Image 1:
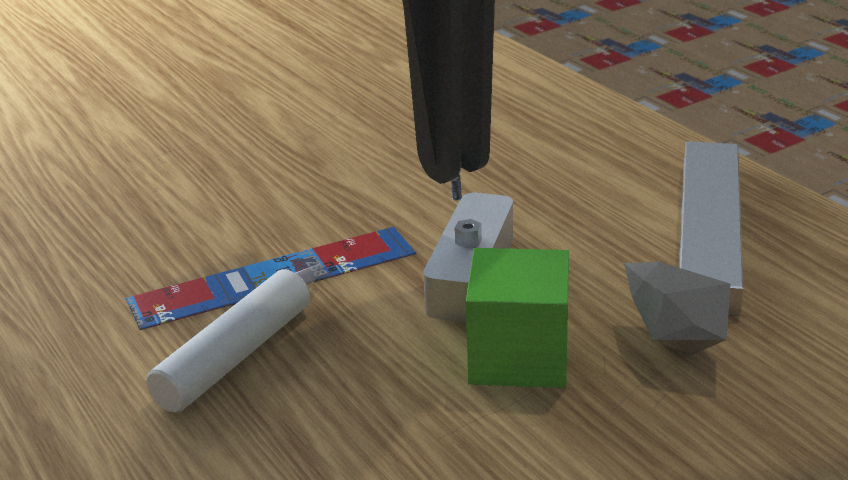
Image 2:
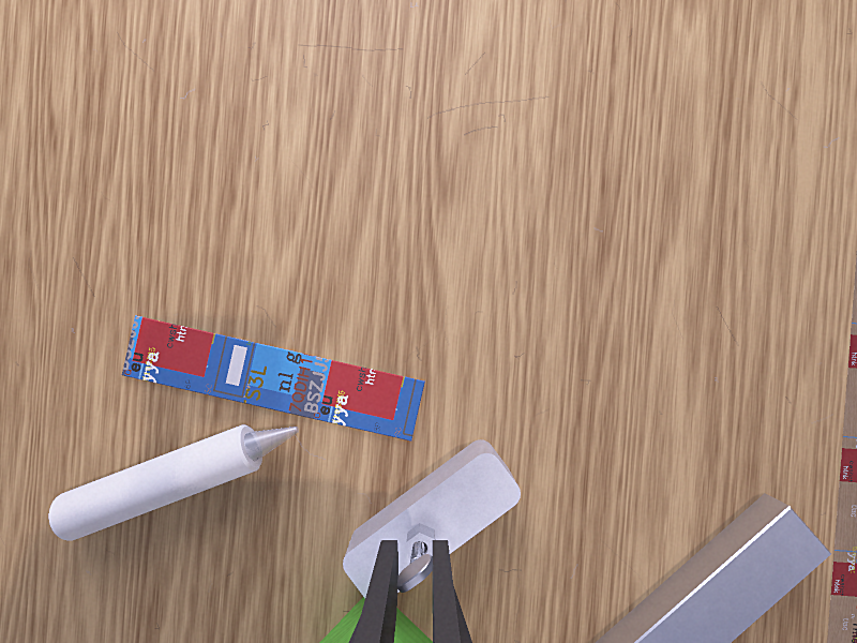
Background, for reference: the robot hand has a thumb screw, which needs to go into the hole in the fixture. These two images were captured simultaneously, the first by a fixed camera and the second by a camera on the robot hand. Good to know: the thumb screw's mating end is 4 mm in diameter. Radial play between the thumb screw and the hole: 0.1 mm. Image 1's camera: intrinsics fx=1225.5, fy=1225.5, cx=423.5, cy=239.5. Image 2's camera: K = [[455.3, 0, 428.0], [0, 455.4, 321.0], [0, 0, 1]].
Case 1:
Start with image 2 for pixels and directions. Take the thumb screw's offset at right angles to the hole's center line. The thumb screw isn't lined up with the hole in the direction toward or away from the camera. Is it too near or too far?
Too near

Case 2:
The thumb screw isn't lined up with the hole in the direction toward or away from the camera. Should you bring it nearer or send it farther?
Farther

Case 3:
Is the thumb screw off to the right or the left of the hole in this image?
The left

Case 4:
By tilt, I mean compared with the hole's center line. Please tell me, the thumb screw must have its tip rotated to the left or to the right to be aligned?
To the left.
